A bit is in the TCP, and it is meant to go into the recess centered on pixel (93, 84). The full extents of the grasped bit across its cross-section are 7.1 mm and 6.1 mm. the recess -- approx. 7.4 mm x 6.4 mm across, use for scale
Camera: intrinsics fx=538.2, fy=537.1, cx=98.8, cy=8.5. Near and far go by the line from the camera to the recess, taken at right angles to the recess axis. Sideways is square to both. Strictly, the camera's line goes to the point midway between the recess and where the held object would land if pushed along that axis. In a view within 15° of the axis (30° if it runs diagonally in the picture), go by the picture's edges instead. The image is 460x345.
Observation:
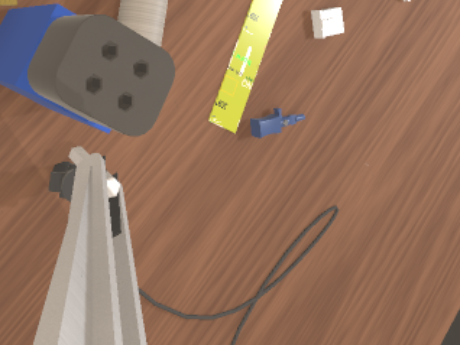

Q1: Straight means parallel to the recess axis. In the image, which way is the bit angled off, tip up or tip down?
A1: Tip up

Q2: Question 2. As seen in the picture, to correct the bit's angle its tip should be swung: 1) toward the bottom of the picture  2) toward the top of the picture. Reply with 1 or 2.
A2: 1

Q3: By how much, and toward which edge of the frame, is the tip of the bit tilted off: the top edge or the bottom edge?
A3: 4° toward the top edge

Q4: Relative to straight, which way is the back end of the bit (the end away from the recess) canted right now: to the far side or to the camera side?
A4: Camera side

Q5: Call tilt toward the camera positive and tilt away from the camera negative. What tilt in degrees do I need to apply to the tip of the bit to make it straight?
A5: +7°

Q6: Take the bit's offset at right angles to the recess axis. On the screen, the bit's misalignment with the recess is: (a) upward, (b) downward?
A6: (b) downward

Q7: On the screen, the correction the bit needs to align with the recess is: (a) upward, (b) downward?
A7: (a) upward

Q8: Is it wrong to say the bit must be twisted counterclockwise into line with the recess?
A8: No
